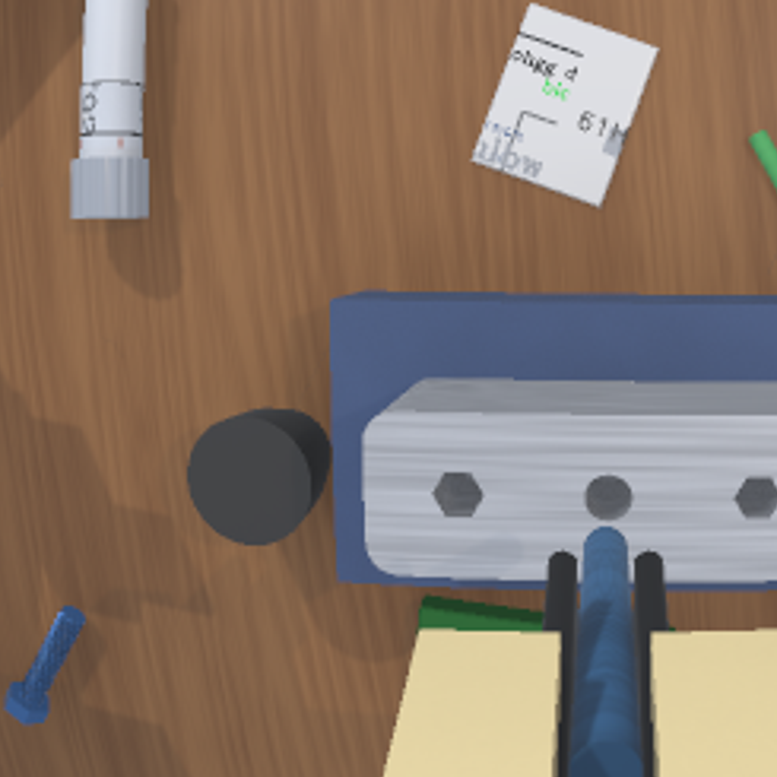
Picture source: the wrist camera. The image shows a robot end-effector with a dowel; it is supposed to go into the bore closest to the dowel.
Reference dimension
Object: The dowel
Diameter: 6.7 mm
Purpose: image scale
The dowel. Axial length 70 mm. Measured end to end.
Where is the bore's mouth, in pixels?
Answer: [608, 498]
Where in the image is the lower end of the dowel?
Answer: [605, 547]
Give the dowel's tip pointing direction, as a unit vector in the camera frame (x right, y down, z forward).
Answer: [0.00, -0.04, 1.00]
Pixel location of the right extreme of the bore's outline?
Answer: [632, 498]
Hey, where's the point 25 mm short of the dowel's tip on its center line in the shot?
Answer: [605, 603]
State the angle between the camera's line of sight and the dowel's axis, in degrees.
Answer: 17.1 deg
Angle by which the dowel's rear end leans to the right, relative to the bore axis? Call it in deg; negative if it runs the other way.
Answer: 0.0
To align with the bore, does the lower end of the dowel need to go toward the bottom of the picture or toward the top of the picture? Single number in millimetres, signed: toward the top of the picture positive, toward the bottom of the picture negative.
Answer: 0
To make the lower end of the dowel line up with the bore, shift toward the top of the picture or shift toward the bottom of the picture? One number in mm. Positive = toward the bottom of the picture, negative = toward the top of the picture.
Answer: 0
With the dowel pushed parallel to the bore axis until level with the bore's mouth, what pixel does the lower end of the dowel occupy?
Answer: [605, 495]
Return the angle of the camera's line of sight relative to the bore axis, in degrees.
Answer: 14.5 deg
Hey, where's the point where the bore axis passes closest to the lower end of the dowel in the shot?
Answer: [608, 549]
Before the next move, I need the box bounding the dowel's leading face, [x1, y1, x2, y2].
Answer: [583, 526, 627, 567]
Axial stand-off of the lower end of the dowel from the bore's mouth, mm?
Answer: Unclear when looking along the axis: probably 19 to 40 mm. A look from the side would help.
